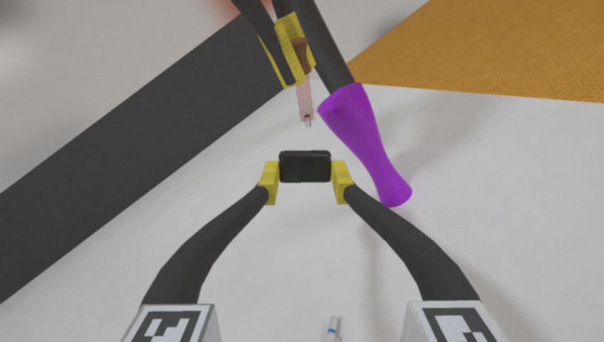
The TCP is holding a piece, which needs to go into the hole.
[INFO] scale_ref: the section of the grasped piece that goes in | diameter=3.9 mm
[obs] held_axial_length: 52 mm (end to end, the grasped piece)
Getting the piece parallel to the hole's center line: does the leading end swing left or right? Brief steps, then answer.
Leading end at (308, 126)
50 mm back along its center line: (297, 46)
If it were straight, that would be at (308, 42)
The difference has a component of 9.7 px left
At about 1.77 px/mm, that's 9.7 / 1.77 = 5.5 mm
Its back end leans asin(5.5 / 50) = 6° that way, so its leading end points right
Answer: Left

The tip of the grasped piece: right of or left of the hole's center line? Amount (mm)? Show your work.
Leading end at (308, 126), hole at (314, 151)
Gap along the axis ≈ 11.9 mm
Pushed straight in, it lands at (308, 144)
Its miss has a component of 5.6 px left
Scale that way ≈ 1.62 px/mm
Offset = 5.6 / 1.62 = 3.5 mm
Answer: 3.5 mm left

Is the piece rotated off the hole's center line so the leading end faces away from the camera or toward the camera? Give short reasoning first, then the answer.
If it were straight, the piece would be seen about 84° from end-on
It's seen about 57° from end-on
Its back end leans 84 - 57 = 27° toward the camera, so its leading end points away from the camera
Answer: Away
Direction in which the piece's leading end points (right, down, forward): [0.13, 0.74, 0.66]
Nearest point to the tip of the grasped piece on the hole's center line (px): (314, 130)
